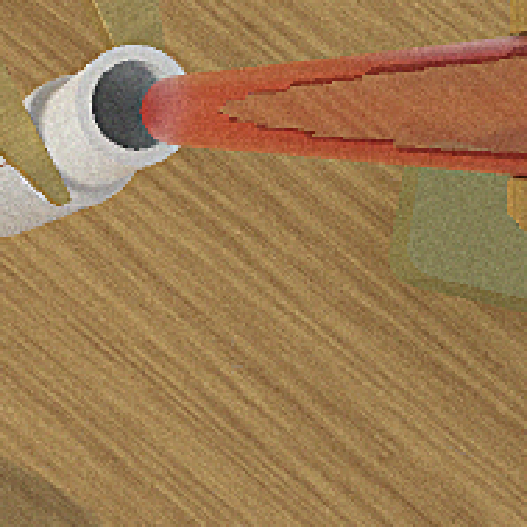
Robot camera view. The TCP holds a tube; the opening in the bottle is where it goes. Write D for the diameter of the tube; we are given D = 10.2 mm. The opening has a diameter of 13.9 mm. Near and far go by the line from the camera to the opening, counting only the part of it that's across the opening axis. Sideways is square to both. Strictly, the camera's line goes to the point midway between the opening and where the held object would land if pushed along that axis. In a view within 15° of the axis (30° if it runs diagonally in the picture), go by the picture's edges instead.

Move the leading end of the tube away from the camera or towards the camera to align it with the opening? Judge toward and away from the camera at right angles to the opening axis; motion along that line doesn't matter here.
Towards
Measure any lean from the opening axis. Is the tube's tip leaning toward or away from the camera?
It's leaning away from the camera.
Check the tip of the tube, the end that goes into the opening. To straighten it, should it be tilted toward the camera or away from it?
Toward the camera
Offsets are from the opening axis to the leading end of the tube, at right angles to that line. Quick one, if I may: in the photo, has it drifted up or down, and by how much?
Down, 3.7 mm
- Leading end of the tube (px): (175, 110)
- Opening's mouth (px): (135, 105)
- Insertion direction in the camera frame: [-0.12, 0.08, 0.99]
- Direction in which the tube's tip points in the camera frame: [-0.07, -0.06, 1.00]
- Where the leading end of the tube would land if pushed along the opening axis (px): (157, 120)
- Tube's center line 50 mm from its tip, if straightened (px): (295, 46)
